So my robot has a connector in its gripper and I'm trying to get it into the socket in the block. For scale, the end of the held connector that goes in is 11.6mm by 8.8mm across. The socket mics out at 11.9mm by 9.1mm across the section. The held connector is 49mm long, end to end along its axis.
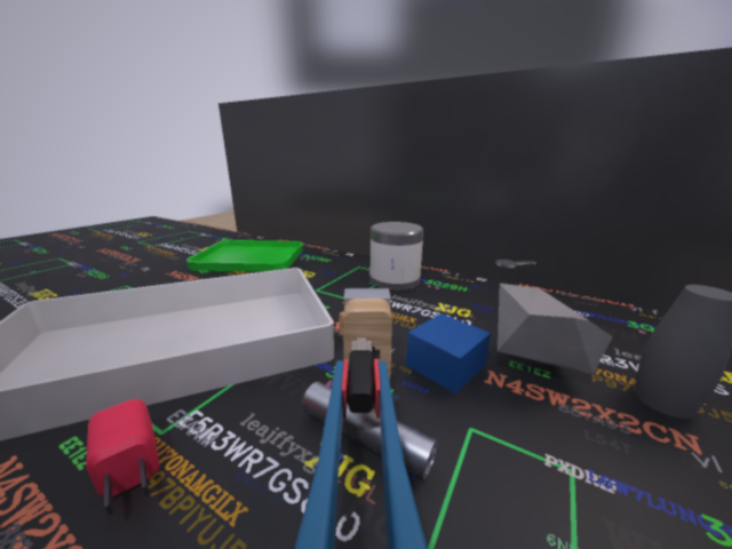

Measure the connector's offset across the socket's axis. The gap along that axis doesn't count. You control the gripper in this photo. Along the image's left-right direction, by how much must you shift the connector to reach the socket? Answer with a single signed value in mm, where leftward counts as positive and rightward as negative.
-5.5 mm
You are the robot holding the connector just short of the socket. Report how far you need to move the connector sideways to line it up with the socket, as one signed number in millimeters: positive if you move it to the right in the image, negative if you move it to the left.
+5.5 mm
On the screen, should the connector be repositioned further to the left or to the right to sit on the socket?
It should be repositioned further to the right.
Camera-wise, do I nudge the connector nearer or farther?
farther
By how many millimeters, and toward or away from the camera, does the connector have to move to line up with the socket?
7.6 mm away from the camera.
